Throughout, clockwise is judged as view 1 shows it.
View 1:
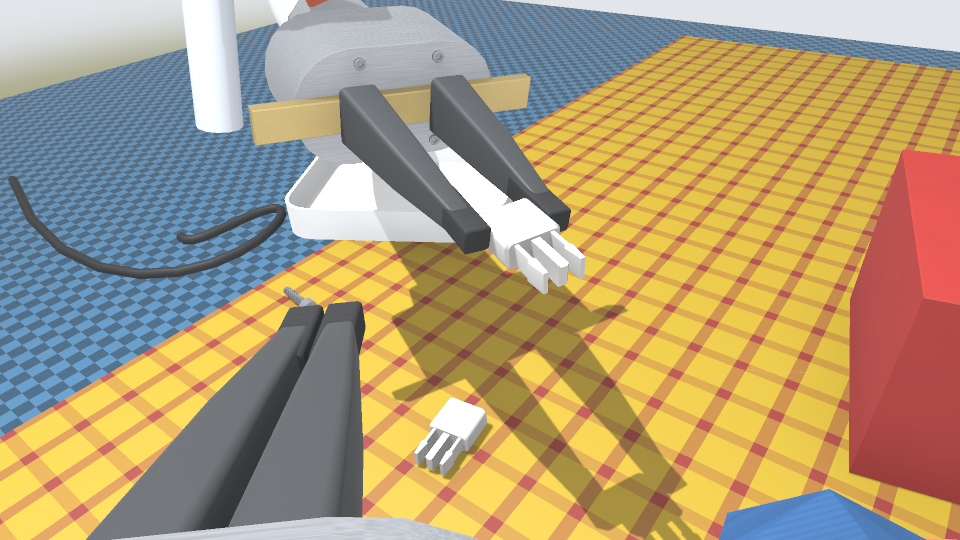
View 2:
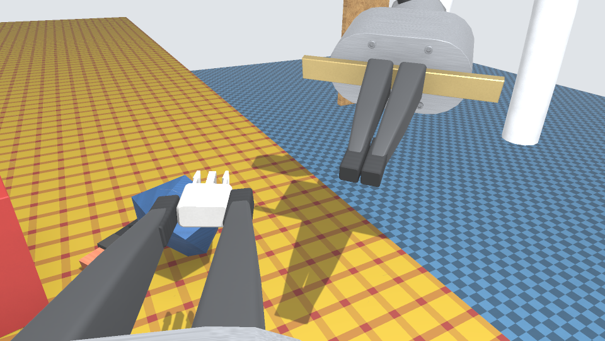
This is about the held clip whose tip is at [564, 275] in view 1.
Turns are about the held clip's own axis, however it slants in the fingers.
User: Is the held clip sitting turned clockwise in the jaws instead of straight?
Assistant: No

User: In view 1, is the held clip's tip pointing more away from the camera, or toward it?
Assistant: Toward

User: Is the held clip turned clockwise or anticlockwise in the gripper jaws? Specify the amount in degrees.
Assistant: Anticlockwise, 7.5°
